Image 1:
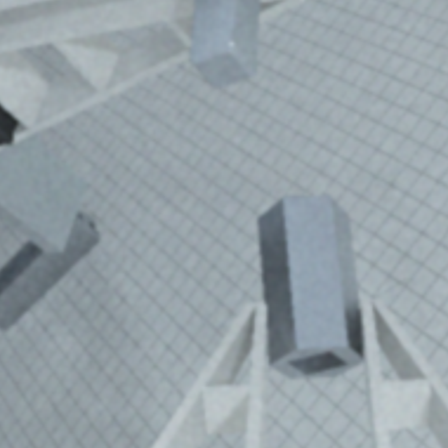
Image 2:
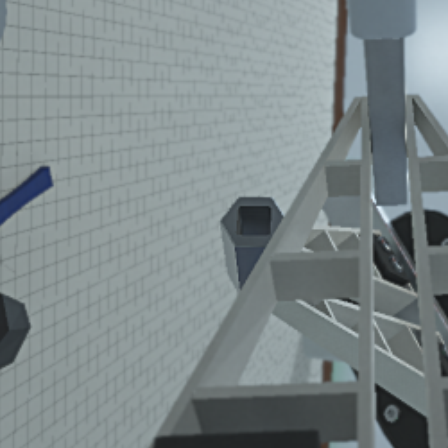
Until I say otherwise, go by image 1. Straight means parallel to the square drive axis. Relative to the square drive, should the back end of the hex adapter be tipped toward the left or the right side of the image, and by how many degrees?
Toward the left side, 6.7 degrees
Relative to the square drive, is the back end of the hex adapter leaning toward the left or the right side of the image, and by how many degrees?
Toward the right side, 6.7 degrees
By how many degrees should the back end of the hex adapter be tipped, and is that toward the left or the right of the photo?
6.7°, toward the left.
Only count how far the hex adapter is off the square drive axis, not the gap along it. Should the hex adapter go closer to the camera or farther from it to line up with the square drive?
Closer
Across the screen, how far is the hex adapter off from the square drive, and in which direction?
12 mm to the right
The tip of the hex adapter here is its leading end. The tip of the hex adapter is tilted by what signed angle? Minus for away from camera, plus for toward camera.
+5.2°
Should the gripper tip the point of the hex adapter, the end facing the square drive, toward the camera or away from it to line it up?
Away from it
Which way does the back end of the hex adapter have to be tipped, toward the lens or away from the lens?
Toward the lens
